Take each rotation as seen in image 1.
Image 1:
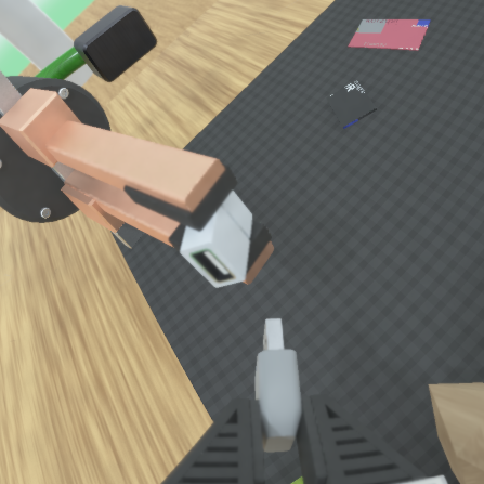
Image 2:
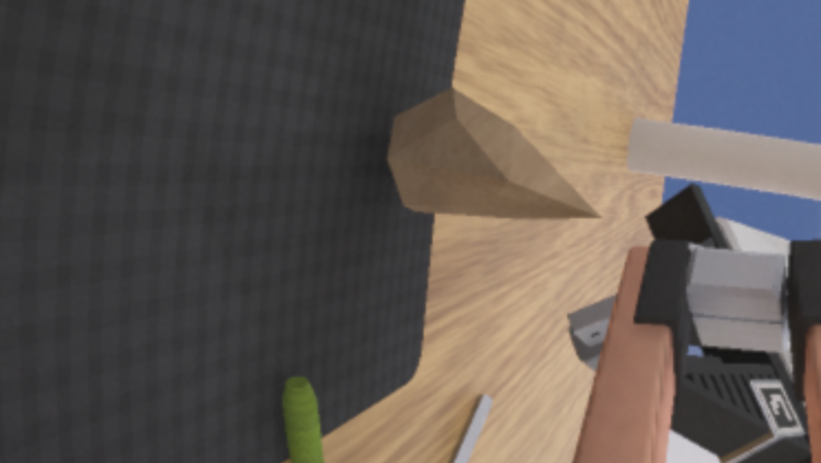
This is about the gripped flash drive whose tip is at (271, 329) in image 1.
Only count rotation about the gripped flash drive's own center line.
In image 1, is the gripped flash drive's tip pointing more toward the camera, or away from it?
Away
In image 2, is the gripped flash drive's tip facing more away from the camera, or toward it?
Toward
